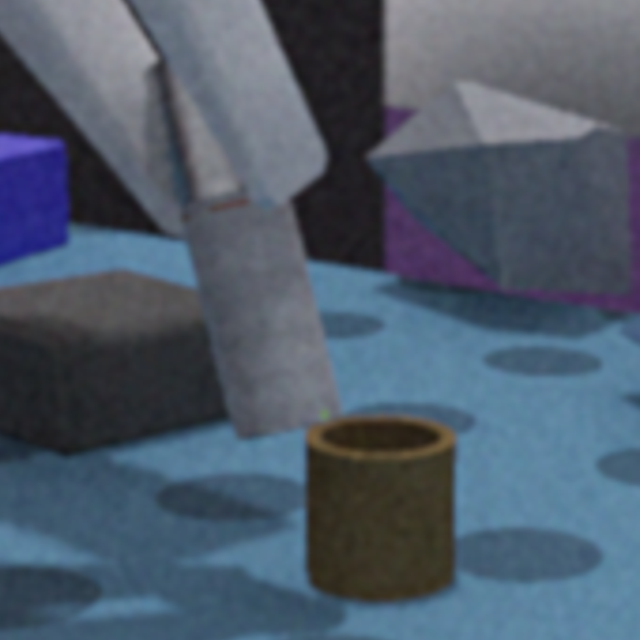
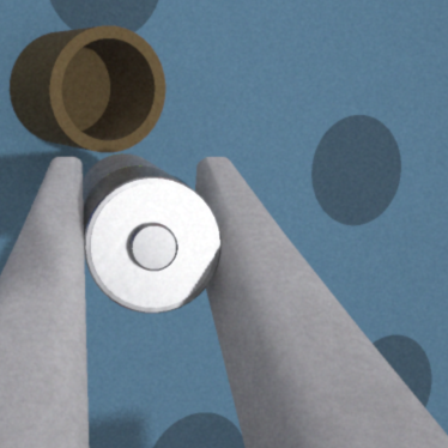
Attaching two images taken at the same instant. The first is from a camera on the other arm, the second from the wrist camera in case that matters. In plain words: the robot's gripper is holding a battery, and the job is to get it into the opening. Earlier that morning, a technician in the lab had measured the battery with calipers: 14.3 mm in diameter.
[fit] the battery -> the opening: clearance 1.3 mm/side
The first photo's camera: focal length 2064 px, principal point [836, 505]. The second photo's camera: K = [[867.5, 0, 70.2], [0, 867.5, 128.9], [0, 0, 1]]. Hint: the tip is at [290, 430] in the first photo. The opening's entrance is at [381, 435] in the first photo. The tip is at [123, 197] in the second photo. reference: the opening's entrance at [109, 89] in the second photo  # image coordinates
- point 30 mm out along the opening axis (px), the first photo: [381, 225]
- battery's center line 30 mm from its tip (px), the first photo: [235, 208]
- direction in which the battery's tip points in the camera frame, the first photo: [0.23, 0.97, 0.07]
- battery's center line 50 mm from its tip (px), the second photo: [152, 245]
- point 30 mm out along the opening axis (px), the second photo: [203, 93]
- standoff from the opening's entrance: 4.6 mm
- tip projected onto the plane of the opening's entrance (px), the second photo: [111, 194]
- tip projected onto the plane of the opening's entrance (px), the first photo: [291, 462]

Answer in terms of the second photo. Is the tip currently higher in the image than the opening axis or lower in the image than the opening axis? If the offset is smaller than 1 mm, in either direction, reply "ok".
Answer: lower

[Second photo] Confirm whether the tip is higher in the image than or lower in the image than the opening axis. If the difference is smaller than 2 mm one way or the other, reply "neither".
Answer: lower

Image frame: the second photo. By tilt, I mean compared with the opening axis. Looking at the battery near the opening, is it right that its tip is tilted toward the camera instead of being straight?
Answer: No

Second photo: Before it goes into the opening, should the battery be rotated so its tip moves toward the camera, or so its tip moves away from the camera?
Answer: It should be rotated so its tip moves toward the camera.

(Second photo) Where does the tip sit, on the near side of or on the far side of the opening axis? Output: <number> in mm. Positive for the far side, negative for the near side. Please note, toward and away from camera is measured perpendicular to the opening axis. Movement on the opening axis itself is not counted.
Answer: 3.7

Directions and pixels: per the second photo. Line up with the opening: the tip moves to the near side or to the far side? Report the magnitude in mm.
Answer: near side, 3.7 mm

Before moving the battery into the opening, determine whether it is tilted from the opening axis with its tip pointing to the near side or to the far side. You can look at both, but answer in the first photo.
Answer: near side
